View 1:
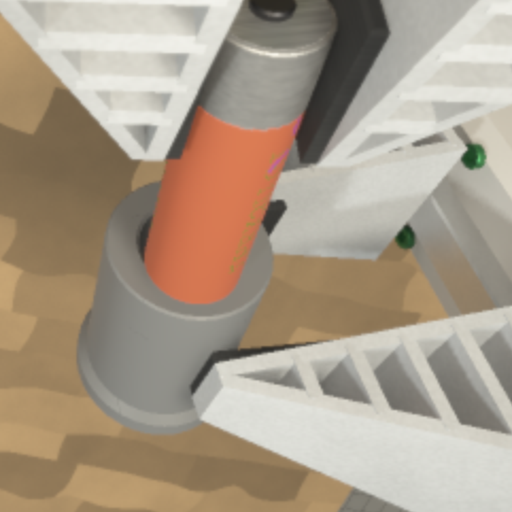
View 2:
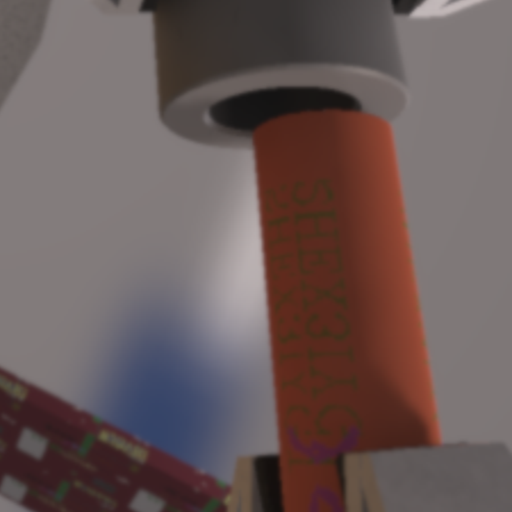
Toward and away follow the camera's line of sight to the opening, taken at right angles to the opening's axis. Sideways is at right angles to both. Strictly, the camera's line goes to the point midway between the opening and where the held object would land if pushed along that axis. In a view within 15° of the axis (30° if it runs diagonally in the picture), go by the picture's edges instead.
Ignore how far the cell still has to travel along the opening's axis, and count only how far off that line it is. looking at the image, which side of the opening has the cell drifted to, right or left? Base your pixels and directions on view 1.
right

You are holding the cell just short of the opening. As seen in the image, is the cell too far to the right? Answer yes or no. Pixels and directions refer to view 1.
Yes

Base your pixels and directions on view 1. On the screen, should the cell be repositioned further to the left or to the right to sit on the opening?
It should be repositioned further to the left.

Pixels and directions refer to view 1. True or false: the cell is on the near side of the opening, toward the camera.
True

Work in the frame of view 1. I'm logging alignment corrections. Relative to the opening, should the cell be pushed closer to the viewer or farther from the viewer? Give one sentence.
It should be pushed farther from the viewer.
